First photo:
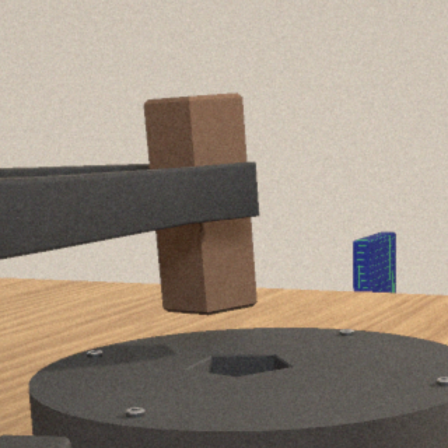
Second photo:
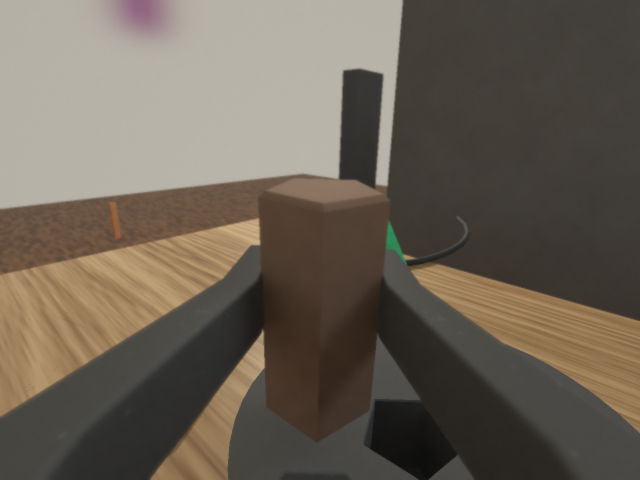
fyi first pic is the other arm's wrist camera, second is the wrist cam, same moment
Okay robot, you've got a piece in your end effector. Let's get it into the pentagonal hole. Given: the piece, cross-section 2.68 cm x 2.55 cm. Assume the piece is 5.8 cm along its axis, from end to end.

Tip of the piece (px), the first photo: (211, 307)
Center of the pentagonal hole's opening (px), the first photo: (240, 364)
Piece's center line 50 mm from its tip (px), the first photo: (196, 126)
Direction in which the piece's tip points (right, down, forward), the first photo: [0.07, 0.96, 0.28]
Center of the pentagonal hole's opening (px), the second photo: (410, 431)
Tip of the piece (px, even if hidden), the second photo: (318, 399)
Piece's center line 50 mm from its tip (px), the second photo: (323, 224)
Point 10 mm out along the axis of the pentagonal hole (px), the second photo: (414, 403)
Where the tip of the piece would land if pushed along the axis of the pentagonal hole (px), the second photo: (317, 431)
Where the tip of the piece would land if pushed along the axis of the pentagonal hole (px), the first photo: (213, 346)

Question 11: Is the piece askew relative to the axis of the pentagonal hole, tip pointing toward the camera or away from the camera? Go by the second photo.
Away

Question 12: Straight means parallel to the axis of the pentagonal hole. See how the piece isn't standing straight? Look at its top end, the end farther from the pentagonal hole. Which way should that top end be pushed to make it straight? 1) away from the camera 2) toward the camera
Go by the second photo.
1

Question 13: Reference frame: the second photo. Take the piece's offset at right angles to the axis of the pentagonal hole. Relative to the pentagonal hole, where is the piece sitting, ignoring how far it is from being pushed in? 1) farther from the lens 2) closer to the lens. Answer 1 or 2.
2

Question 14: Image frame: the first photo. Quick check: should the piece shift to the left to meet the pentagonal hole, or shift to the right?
It should shift to the right.

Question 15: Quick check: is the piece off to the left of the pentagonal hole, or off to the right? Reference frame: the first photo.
It's off to the left.
